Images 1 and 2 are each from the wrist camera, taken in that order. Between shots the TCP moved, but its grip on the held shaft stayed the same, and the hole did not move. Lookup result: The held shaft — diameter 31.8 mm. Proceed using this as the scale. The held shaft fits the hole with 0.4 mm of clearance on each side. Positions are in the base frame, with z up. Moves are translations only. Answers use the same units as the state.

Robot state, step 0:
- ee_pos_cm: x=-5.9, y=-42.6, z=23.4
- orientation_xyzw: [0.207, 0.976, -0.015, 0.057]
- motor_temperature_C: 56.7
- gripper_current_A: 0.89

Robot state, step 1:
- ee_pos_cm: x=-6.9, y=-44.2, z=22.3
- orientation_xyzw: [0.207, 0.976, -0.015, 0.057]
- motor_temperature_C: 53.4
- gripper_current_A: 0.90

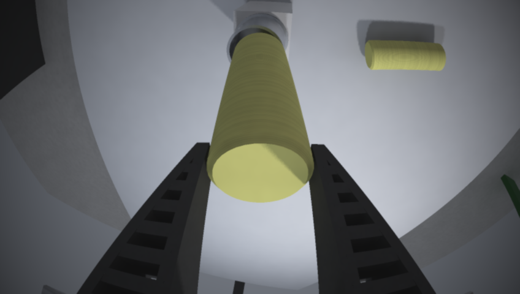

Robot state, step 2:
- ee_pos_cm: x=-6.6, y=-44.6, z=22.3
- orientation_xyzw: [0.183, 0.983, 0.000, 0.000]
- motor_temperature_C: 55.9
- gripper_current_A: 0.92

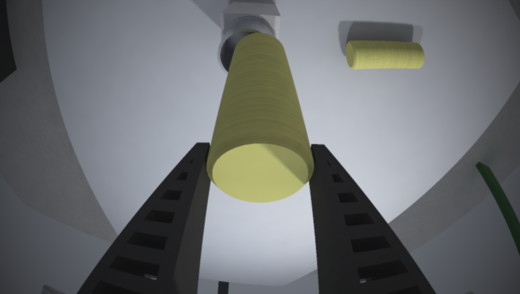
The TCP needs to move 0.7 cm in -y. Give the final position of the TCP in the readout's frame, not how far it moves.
x=-6.6, y=-45.3, z=22.3
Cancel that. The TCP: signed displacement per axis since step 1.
x=0.3, y=-0.4, z=0.0
